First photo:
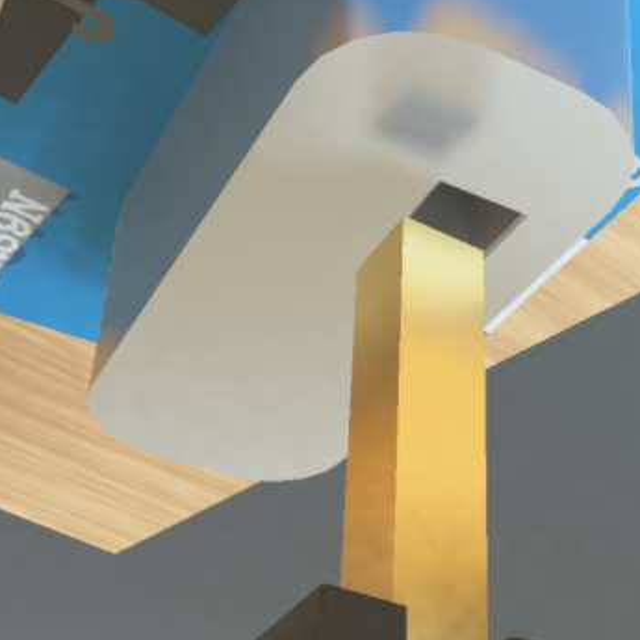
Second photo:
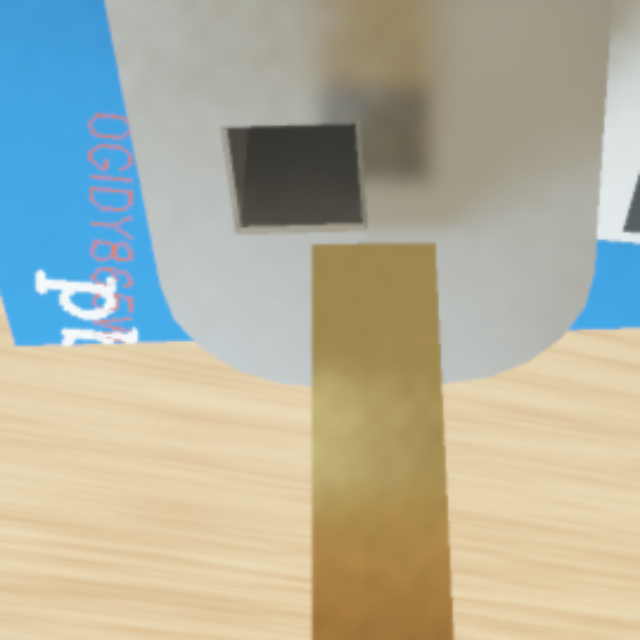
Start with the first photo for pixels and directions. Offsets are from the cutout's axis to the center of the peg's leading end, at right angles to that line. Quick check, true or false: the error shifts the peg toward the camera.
True

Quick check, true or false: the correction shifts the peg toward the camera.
False

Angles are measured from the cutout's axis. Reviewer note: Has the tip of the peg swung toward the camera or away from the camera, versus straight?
The tip has swung 5.0° away from the camera.

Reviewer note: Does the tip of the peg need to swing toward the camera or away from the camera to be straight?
The tip needs to swing 5.0° toward the camera.

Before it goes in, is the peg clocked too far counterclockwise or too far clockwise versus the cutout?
clockwise

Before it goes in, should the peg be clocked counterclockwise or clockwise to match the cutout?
counterclockwise

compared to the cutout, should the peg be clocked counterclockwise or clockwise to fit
counterclockwise

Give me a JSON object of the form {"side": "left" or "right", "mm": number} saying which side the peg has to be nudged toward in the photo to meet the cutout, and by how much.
{"side": "right", "mm": 3.5}

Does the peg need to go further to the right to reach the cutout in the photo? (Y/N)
Y
